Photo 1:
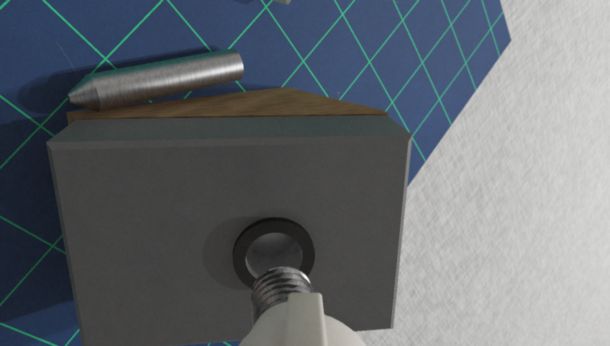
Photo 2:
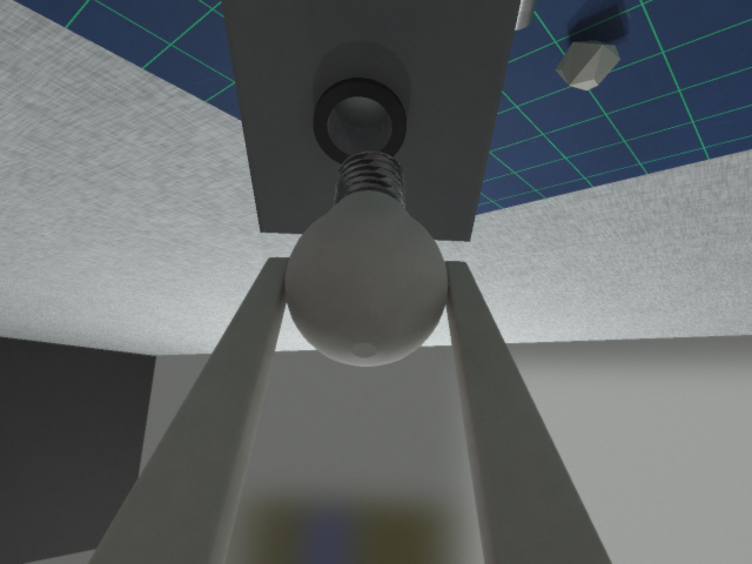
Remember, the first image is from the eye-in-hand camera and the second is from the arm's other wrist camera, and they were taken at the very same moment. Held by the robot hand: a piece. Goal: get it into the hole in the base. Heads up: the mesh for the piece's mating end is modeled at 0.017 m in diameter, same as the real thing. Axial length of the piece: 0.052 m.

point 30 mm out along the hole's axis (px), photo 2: (352, 189)
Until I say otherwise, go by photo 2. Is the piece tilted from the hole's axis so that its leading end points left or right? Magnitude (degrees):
1° left
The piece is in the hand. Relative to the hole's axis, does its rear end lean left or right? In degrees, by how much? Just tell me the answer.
1° right
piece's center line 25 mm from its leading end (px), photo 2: (368, 245)
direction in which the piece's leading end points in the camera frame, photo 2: [0.01, -0.72, 0.69]
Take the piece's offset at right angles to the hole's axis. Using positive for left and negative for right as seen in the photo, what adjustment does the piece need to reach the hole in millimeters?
+4 mm
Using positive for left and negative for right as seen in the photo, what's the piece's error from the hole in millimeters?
-4 mm
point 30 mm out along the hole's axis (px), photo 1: (283, 317)
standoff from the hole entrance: 0.025 m
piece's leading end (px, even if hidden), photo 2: (370, 177)
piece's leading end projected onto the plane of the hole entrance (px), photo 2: (374, 128)
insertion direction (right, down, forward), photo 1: [-0.14, -0.34, 0.93]
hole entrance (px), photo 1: (274, 258)
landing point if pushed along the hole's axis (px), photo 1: (274, 247)
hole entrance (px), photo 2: (359, 128)
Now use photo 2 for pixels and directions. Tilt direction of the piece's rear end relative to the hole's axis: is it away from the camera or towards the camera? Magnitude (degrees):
1° away
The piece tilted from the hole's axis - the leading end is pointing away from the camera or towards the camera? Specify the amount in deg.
1° towards
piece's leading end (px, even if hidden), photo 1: (281, 291)
